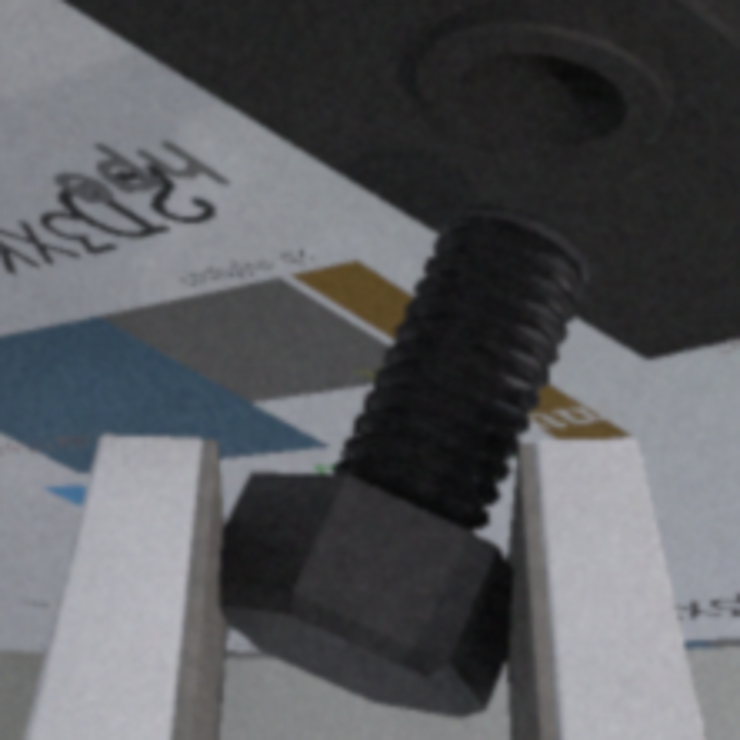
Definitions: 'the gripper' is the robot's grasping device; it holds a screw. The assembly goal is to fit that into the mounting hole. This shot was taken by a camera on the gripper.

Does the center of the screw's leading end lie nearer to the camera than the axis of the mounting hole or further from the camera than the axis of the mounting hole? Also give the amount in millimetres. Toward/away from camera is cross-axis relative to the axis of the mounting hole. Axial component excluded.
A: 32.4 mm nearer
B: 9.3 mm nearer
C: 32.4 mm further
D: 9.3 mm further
D
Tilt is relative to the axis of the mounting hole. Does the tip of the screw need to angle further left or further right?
Further left
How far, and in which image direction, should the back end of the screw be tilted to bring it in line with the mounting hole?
11° to the right
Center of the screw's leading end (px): [518, 246]
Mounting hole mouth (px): [541, 101]
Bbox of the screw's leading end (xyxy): [448, 202, 591, 287]
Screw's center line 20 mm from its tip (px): [417, 481]
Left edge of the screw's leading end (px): [447, 219]
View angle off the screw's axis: 64°
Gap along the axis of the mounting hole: 7.2 mm
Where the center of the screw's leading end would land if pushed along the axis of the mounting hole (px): [533, 163]
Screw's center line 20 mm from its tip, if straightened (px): [472, 496]
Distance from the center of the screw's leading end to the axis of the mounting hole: 9.3 mm
